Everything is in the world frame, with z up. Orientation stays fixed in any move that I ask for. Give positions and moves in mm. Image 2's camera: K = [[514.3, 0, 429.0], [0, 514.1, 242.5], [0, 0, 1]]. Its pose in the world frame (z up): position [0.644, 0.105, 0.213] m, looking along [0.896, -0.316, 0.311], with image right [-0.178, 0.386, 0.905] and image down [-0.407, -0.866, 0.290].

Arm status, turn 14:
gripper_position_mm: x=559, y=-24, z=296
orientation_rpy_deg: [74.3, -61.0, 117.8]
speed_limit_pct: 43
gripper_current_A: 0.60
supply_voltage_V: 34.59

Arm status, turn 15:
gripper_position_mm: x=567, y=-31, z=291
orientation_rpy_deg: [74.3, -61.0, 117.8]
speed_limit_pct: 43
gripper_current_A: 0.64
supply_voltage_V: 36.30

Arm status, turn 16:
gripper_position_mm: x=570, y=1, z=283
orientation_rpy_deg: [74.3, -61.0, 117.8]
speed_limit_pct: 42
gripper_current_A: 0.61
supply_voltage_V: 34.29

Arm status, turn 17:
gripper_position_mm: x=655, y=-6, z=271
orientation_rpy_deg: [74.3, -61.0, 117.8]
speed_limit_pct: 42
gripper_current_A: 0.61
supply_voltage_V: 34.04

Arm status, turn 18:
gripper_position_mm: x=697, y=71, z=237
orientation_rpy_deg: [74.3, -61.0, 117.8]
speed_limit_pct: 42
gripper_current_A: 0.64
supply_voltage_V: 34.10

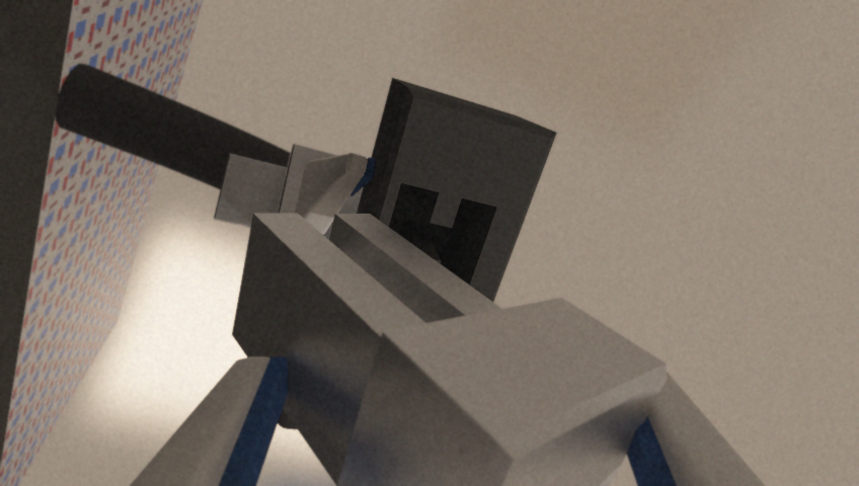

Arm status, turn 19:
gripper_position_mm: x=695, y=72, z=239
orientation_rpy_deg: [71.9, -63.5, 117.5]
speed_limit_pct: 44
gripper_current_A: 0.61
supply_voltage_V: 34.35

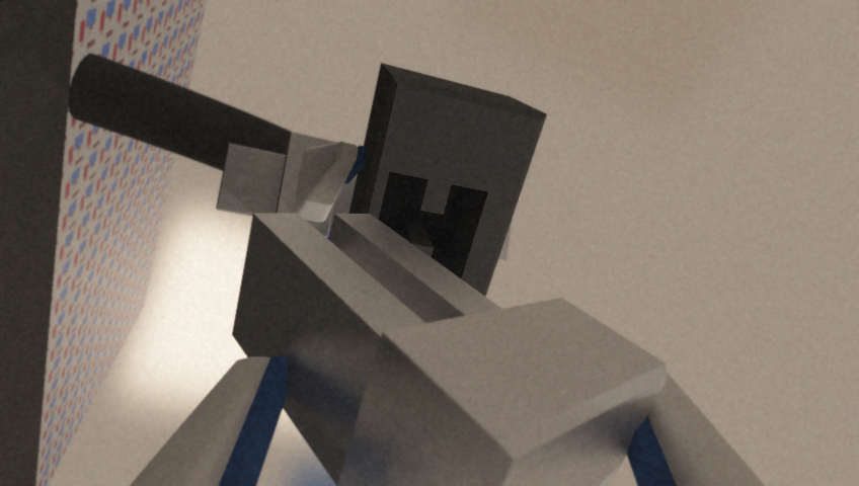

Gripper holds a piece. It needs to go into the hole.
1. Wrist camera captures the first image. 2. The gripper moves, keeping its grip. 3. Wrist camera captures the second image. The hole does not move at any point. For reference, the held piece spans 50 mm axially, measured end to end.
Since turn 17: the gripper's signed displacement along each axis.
x=40, y=78, z=-32
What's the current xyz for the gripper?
x=695, y=72, z=239
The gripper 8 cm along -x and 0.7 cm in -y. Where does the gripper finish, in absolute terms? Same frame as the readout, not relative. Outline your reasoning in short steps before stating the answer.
Now at x=695, y=72, z=239
Move by x=-80, y=-7, z=0
x: 695 - 80 = 615
y: 72 - 7 = 65
z: 239 + 0 = 239
Answer: x=615, y=65, z=239
